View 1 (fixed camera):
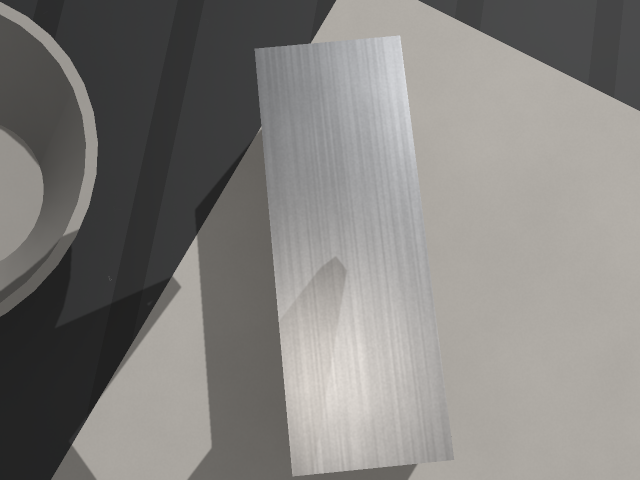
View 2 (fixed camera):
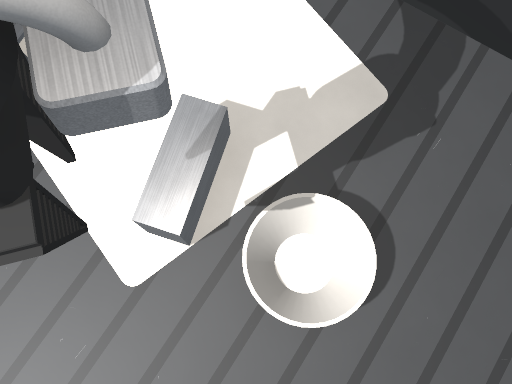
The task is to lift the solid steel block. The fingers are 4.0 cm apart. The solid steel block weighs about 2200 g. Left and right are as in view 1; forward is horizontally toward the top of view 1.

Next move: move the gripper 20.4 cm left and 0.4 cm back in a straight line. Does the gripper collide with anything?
No.
